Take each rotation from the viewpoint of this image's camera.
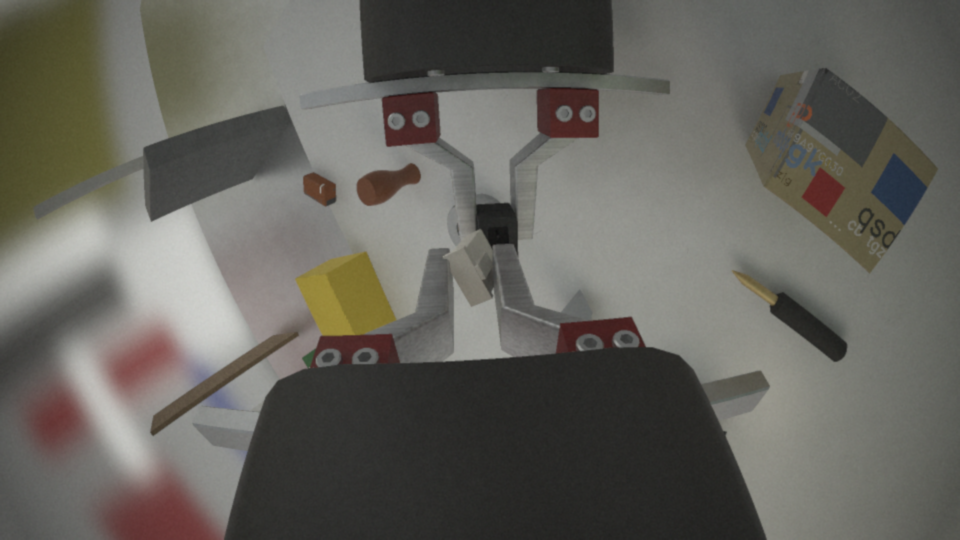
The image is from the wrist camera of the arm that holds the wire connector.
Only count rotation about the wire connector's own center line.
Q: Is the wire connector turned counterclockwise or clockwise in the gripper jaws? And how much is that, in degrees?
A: counterclockwise, 26 degrees
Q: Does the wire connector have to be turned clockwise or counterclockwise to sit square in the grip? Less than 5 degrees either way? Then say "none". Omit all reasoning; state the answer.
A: clockwise
